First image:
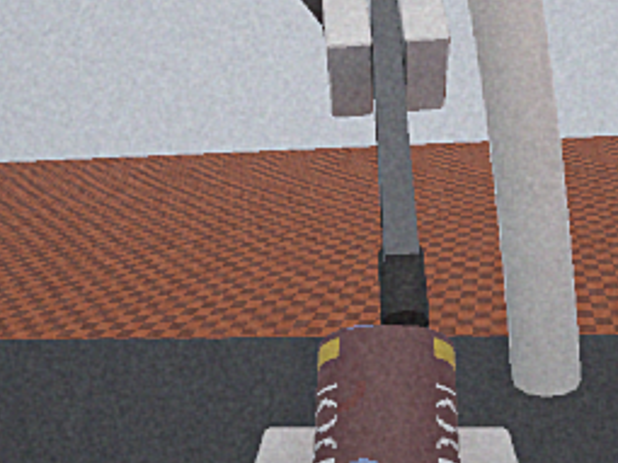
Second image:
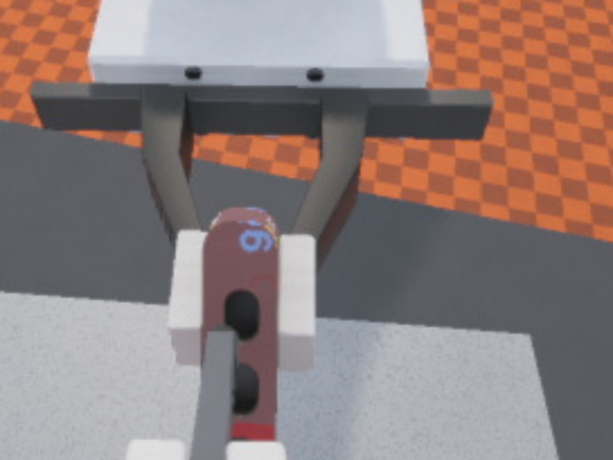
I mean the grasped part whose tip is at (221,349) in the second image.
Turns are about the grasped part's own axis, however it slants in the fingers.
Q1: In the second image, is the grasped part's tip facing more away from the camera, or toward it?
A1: Away

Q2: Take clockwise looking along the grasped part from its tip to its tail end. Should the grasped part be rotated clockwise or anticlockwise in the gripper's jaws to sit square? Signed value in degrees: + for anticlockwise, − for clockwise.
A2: 0.3
